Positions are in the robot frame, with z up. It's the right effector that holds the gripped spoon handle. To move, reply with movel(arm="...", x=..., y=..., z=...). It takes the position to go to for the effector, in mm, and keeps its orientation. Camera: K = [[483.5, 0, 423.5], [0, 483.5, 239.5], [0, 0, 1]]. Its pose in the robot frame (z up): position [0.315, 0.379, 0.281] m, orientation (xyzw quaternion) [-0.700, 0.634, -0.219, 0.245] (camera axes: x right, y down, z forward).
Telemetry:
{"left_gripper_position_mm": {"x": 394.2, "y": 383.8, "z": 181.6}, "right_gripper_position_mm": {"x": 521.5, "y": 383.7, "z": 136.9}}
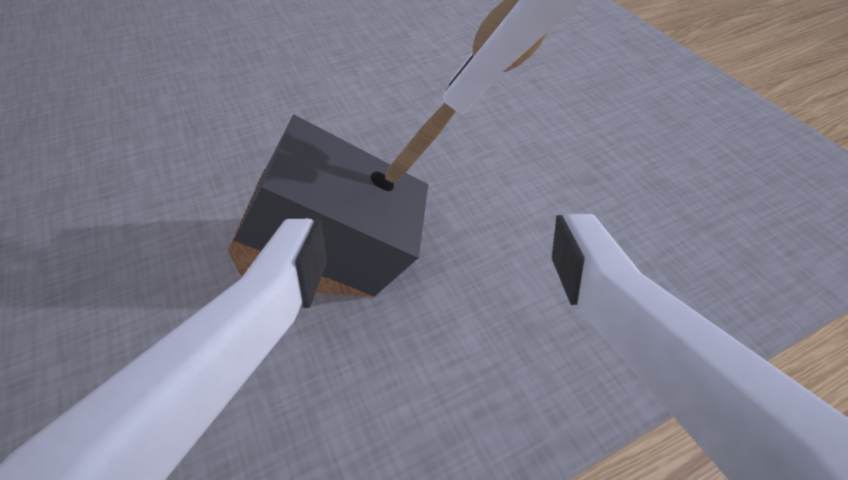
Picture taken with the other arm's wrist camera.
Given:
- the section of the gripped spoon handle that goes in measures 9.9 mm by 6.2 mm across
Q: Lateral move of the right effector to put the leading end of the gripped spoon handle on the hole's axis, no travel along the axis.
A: movel(arm="right", x=522.7, y=385.5, z=138.1)
